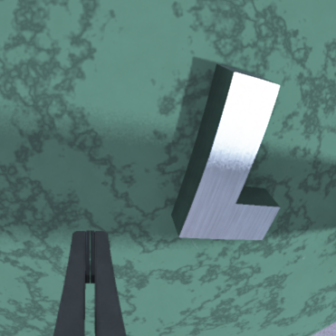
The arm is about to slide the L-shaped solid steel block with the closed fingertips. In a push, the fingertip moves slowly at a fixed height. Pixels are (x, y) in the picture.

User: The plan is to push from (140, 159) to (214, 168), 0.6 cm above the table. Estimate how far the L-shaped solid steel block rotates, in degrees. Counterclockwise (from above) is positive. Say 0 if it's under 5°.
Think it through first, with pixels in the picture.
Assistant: In the picture, it goes mostly right.
The center of mass is at (228, 175). Projected to the push's height, it's at (225, 171).
The push's line passes through the center of mass.
Pushing right, through the center of mass, slides it with almost no turn.
Answer: 0
